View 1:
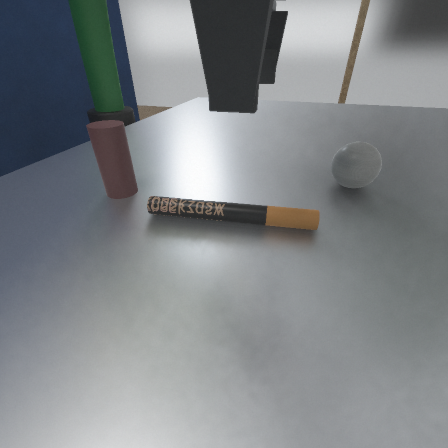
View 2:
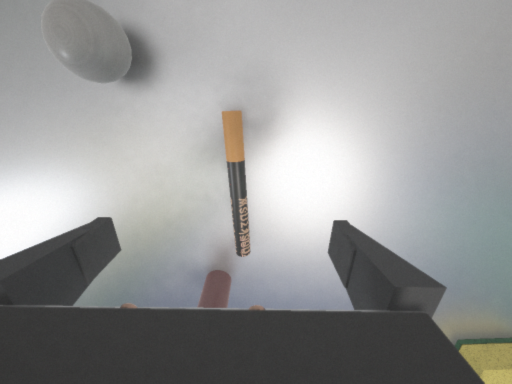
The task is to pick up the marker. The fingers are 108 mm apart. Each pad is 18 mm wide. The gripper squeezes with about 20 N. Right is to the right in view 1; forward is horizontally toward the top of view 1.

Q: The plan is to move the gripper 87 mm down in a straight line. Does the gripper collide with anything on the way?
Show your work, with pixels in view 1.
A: Path of the gripper's tip: (251, 93) to (245, 212)
Height above the table: 98 mm to 10 mm
Nothing is in the way.
Answer: No
